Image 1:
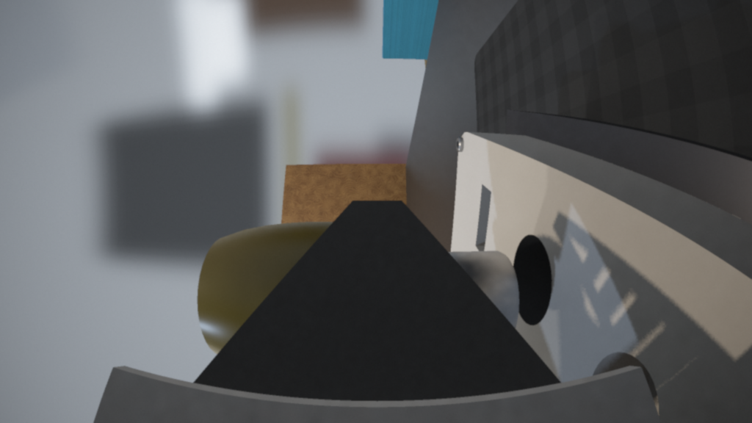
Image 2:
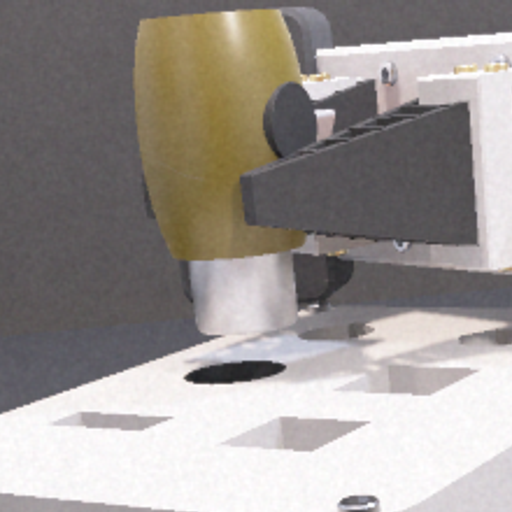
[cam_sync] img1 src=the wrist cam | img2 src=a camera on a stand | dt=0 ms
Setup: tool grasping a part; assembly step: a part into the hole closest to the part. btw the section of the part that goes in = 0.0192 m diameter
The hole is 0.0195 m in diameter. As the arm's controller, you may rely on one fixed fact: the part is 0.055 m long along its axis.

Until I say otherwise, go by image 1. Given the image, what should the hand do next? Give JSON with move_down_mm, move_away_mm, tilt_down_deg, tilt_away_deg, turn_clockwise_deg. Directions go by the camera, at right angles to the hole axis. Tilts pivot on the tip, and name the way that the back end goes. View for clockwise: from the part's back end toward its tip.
{"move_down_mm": -3.4, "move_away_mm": 2.7, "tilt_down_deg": 0, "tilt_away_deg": 0, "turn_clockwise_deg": 0}
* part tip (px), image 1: (500, 298)
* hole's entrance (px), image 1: (529, 280)
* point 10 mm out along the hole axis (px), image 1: (486, 282)
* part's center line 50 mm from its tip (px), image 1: (248, 298)
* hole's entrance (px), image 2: (235, 372)
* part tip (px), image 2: (248, 325)
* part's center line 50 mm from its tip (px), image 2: (213, 44)
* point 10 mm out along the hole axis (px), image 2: (228, 319)
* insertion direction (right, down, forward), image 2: [0.08, 0.94, 0.34]
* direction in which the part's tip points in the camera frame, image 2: [0.08, 0.94, 0.34]
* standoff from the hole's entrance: 8 mm
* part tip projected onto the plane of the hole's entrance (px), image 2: (253, 367)
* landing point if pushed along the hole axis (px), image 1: (536, 295)
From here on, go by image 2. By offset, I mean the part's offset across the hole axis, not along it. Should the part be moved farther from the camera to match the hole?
No
